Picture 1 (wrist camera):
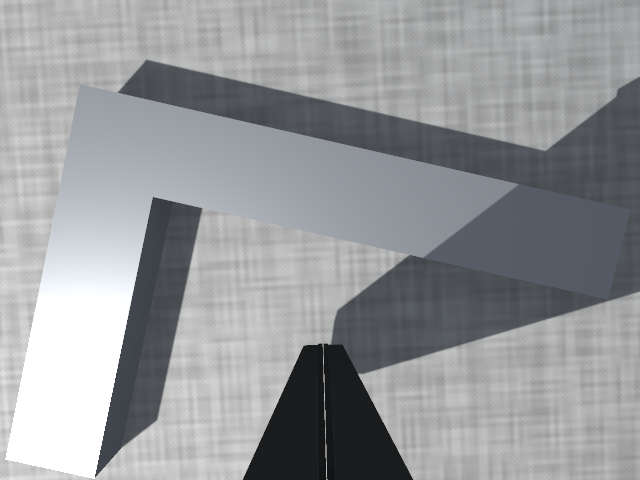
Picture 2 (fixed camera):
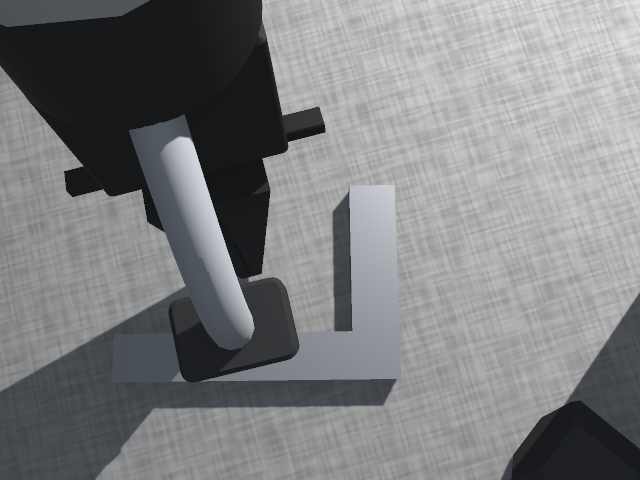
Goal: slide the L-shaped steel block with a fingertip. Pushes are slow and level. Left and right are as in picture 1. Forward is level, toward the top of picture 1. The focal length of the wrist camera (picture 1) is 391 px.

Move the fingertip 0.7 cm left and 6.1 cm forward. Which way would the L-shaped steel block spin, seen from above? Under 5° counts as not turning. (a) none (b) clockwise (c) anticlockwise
c

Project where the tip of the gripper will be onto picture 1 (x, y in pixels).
(297, 146)

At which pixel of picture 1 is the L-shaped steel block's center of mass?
(257, 239)
